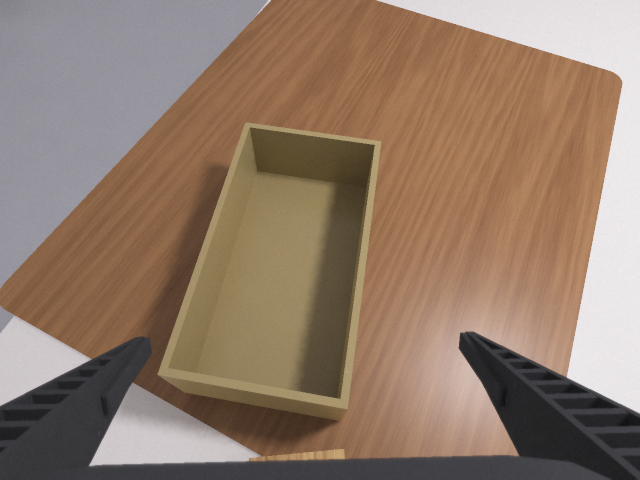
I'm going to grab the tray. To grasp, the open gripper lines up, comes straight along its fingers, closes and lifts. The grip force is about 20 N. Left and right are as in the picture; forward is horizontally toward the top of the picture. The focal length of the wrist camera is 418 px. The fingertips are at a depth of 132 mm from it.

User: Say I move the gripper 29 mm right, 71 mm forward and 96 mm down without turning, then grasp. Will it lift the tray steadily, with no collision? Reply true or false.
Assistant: true
